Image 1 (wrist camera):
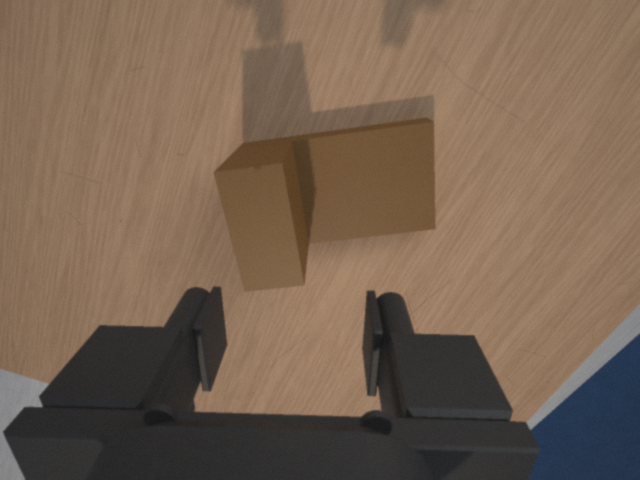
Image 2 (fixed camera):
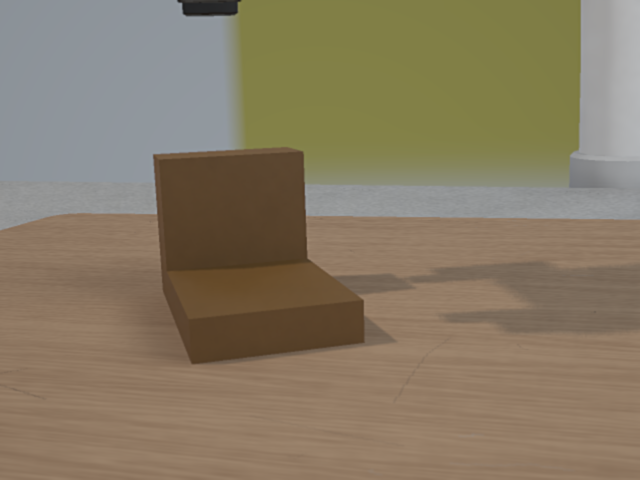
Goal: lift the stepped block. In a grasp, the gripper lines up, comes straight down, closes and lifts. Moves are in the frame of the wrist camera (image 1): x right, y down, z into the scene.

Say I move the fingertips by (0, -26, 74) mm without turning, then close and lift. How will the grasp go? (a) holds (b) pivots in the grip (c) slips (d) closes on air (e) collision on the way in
e
